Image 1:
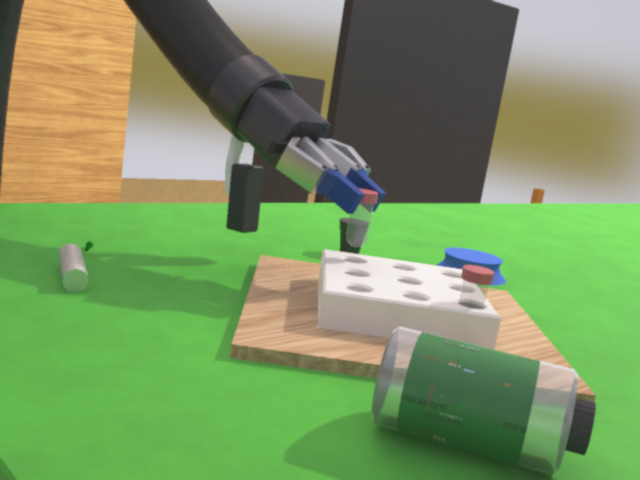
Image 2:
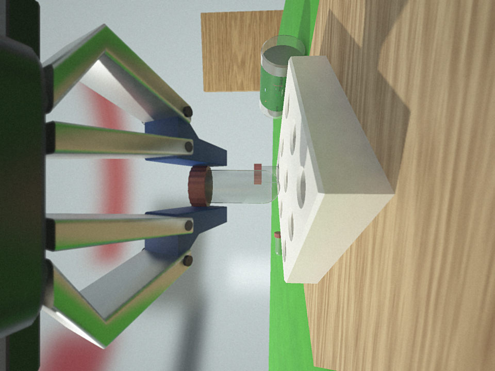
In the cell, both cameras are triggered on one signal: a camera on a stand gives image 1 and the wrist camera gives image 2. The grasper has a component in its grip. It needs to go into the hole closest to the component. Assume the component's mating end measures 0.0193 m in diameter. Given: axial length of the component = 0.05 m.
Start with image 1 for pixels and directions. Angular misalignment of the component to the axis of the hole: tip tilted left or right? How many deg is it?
0.3° right

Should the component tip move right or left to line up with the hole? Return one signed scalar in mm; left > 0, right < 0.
-0.5
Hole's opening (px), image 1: [353, 259]
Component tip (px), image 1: [355, 246]
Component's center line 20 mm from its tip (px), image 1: [359, 224]
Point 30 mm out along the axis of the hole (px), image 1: [359, 226]
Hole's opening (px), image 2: [300, 187]
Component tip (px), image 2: [279, 187]
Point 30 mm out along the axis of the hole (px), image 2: [248, 186]
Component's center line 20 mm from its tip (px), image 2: [244, 186]
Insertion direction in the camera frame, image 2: [1.00, 0.00, -0.05]
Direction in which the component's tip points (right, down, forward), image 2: [1.00, 0.01, -0.04]
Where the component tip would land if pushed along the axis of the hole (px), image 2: [300, 187]
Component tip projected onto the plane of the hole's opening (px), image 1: [353, 259]
